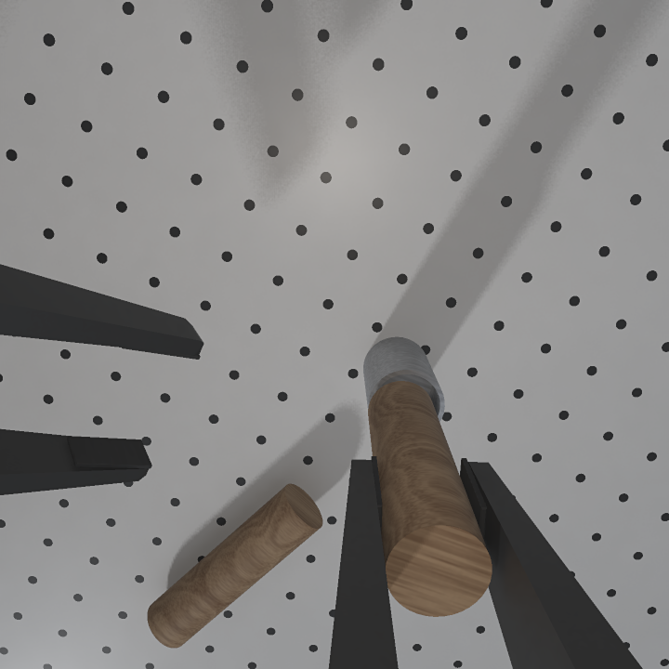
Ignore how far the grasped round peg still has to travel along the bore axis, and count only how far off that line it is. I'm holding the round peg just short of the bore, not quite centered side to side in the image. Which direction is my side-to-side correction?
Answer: Rightward.
